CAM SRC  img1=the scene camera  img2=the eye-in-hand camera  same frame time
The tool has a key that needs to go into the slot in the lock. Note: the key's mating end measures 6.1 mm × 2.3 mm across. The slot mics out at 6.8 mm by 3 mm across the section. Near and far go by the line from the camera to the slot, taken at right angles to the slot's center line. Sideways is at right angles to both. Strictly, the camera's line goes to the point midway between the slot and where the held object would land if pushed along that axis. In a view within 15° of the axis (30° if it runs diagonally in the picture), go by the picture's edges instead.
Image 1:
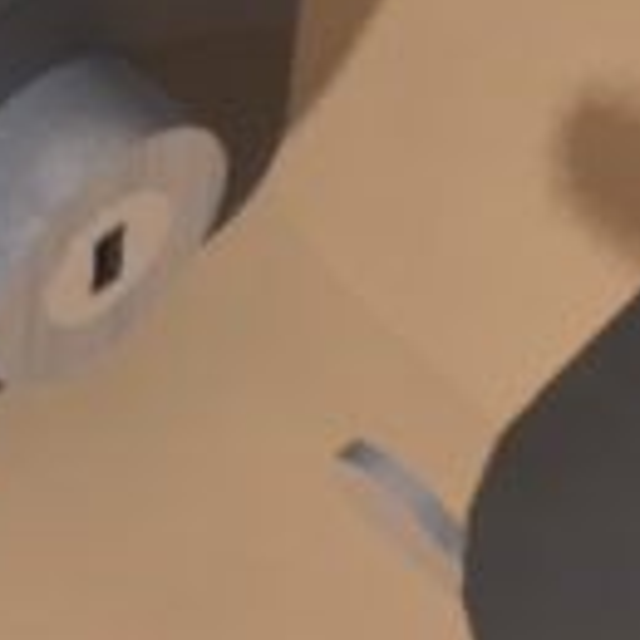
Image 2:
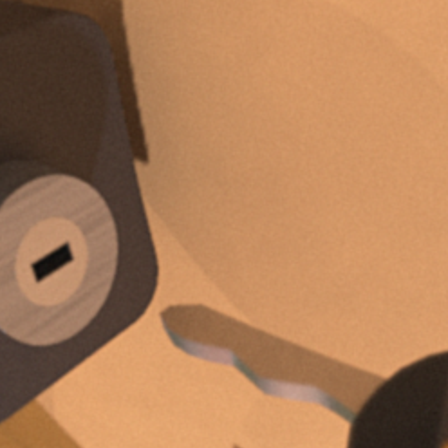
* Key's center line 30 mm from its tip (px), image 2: (393, 414)
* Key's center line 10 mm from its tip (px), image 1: (442, 542)
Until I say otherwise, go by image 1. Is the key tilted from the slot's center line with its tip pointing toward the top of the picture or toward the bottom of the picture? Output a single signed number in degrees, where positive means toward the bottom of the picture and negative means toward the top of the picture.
0
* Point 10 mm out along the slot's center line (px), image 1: (202, 344)
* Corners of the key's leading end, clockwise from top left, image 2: (158, 313), (170, 305), (174, 321), (163, 329)
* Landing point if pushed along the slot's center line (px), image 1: (116, 250)
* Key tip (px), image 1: (344, 454)
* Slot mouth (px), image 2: (52, 262)
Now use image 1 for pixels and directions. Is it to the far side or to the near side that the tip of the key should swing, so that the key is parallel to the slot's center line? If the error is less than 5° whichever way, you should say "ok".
ok
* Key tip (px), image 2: (167, 317)
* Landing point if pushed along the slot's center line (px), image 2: (48, 257)
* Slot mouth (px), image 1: (107, 258)
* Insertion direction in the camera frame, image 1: [-0.66, -0.65, 0.36]
